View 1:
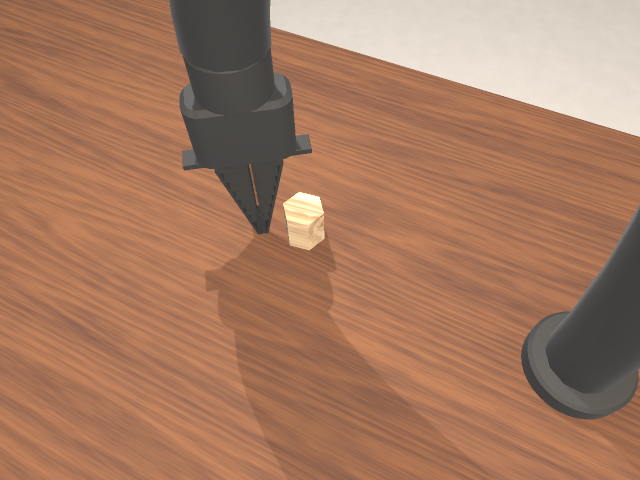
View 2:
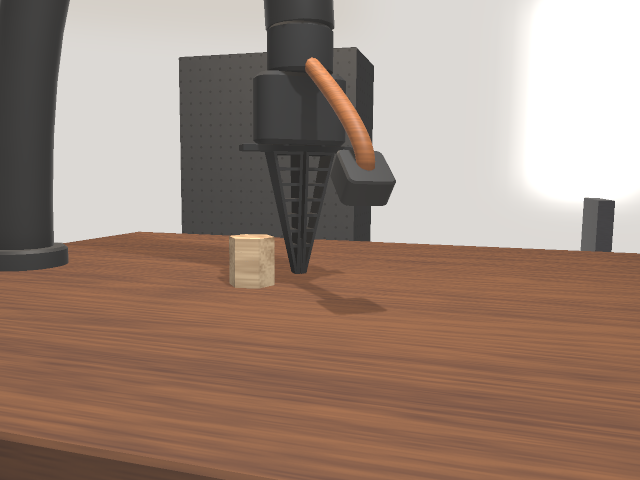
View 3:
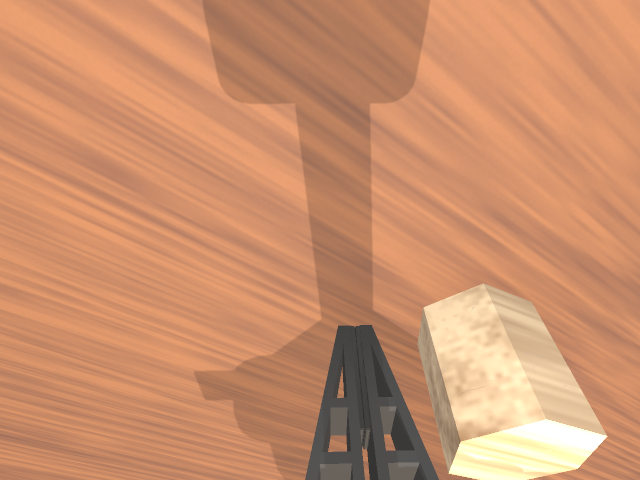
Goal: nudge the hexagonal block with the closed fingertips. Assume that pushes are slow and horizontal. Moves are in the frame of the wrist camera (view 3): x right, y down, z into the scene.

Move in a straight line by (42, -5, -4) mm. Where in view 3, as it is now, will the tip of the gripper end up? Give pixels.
(488, 322)

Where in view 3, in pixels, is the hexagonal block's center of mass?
(493, 380)

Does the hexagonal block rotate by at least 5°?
Yes

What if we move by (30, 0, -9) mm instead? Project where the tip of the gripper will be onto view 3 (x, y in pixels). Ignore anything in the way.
(456, 344)
